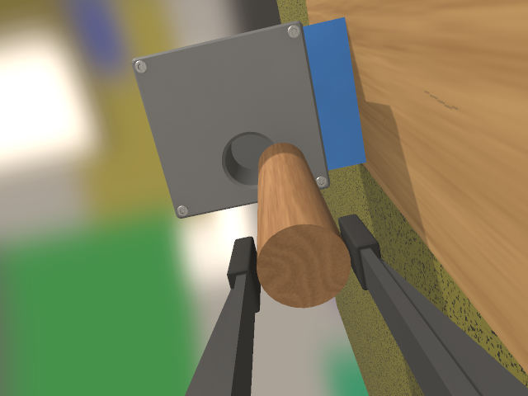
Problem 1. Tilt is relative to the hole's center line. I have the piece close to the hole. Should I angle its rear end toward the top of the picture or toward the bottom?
Top
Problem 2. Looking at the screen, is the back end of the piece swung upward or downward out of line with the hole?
downward
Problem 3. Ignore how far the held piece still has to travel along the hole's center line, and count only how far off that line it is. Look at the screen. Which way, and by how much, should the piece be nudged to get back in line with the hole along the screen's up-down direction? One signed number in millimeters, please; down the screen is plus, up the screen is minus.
-2.7 mm
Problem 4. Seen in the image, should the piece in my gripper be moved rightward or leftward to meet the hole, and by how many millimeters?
Leftward, 18.5 mm
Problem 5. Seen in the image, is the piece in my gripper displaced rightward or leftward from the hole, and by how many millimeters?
Rightward, 18.5 mm
